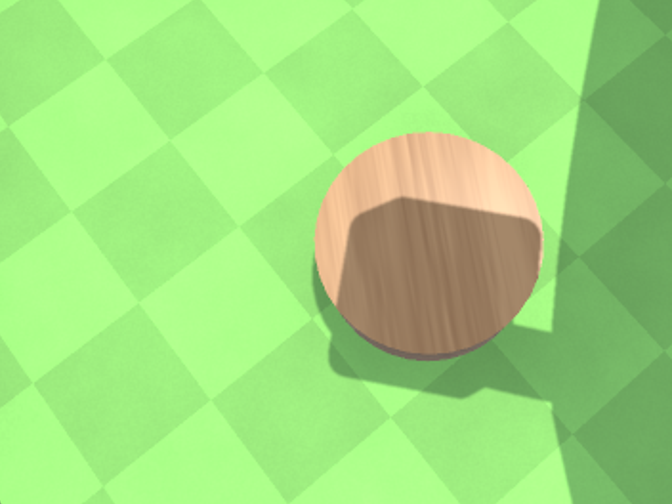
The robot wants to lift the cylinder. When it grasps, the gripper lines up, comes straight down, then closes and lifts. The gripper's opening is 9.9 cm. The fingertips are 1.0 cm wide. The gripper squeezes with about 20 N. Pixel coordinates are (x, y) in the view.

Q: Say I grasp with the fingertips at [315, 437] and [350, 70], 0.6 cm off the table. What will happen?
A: A finger catches its edge, and pushes it aside.
